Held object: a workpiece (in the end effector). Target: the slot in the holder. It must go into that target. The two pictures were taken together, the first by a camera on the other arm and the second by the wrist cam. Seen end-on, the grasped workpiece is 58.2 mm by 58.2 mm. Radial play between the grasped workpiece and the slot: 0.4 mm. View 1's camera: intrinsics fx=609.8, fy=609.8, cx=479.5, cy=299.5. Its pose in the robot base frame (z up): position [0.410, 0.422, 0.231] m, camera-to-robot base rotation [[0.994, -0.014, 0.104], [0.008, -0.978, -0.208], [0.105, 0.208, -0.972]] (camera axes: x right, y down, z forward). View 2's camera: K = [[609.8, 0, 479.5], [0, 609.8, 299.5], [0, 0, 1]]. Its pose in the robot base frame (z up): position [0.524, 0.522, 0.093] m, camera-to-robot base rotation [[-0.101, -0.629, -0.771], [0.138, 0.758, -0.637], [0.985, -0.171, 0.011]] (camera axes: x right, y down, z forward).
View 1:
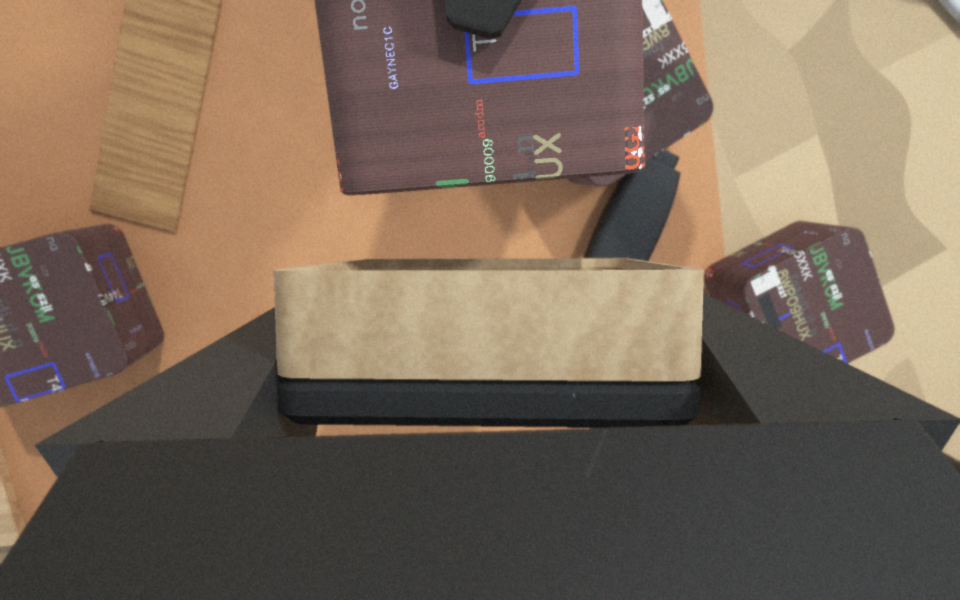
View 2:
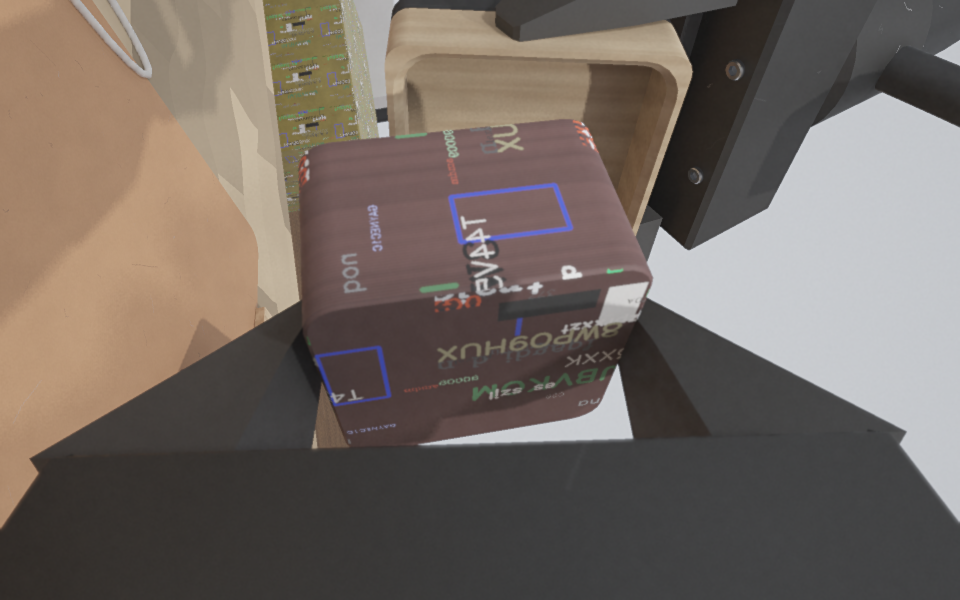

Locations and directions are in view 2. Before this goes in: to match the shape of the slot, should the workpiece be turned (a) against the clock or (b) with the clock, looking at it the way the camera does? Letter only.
b
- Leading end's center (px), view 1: (490, 175)
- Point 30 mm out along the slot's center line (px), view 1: (490, 109)
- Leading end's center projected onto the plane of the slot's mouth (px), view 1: (490, 260)
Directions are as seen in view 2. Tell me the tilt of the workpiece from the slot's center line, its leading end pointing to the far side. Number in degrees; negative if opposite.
-5
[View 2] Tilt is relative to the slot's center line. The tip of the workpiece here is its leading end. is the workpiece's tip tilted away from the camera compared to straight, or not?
no
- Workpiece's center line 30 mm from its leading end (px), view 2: (473, 342)
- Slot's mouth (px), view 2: (525, 176)
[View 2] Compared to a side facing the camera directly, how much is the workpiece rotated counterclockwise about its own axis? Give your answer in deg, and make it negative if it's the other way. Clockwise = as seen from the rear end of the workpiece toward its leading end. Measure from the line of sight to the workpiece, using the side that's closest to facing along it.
-7
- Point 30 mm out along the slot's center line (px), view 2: (535, 265)
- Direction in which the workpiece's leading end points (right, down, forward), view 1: [0.08, 0.96, 0.26]
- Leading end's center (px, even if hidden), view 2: (449, 231)
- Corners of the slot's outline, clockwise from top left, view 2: (400, 60), (677, 71), (615, 260), (410, 255)
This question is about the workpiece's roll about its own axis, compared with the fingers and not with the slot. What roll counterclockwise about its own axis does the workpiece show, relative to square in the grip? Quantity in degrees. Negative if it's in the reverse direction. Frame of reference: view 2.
-1
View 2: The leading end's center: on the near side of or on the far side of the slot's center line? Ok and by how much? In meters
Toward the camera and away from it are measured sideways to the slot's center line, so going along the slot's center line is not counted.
Near side, 0.001 m
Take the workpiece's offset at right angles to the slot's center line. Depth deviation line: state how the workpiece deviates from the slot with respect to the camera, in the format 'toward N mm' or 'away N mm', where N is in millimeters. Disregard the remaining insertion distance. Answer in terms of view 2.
toward 1 mm
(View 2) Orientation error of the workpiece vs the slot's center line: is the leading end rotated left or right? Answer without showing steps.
Left
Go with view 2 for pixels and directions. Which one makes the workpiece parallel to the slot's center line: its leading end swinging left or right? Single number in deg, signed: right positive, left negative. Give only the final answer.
9
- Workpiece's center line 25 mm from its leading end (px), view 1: (481, 58)
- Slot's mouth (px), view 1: (491, 263)
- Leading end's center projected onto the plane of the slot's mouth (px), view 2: (450, 176)
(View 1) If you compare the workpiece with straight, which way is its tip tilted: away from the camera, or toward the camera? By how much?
Away from the camera, 9 degrees
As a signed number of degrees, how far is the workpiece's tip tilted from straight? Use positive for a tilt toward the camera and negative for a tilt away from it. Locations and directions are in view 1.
-9°
